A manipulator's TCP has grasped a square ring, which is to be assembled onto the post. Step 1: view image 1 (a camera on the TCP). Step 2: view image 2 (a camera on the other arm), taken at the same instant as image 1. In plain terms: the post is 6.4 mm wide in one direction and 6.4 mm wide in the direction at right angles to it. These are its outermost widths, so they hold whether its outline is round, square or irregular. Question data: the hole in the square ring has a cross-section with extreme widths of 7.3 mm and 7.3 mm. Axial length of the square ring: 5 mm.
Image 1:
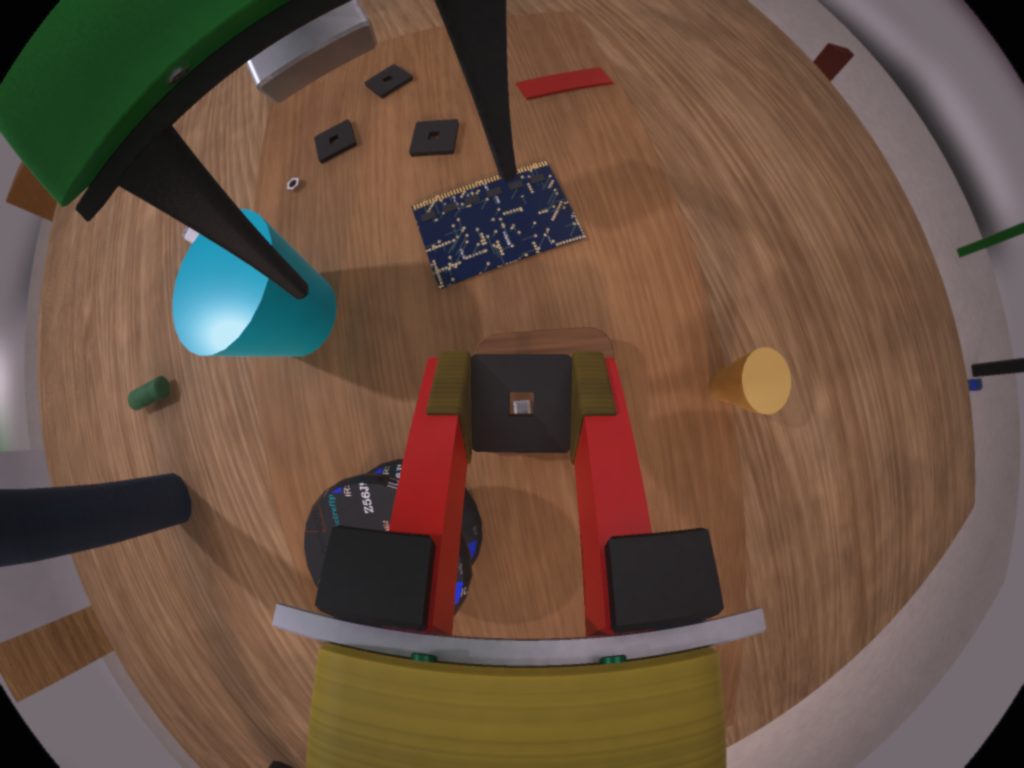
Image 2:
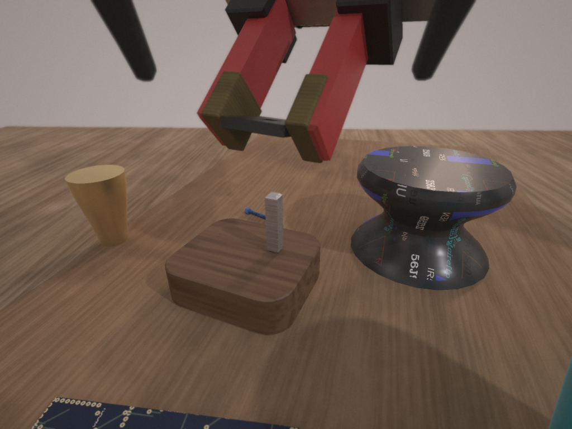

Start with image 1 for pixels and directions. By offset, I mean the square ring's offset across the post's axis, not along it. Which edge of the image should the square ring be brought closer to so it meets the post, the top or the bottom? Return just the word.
bottom
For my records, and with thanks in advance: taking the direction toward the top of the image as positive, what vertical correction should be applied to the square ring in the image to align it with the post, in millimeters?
-3 mm
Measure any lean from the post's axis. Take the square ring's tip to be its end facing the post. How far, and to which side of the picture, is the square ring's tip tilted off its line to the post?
2° to the right
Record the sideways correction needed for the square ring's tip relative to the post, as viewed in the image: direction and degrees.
Left, 2°
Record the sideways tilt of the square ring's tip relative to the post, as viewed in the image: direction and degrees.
Right, 2°
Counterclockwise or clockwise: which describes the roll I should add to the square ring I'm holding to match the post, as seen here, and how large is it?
Counterclockwise, 5°.
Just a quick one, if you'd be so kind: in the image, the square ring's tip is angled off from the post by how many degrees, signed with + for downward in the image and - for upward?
-10°
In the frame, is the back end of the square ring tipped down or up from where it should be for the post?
down
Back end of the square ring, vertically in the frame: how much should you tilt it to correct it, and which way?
10°, up
